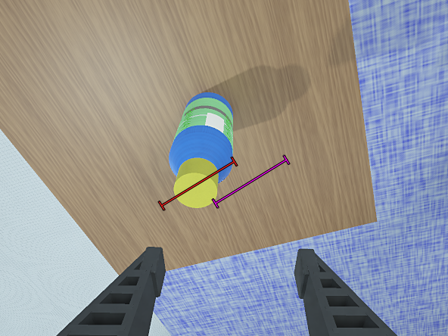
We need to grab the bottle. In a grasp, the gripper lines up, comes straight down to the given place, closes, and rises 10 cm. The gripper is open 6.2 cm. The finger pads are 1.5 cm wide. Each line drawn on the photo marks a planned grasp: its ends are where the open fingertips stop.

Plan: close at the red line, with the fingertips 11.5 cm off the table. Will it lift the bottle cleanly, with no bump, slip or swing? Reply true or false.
true
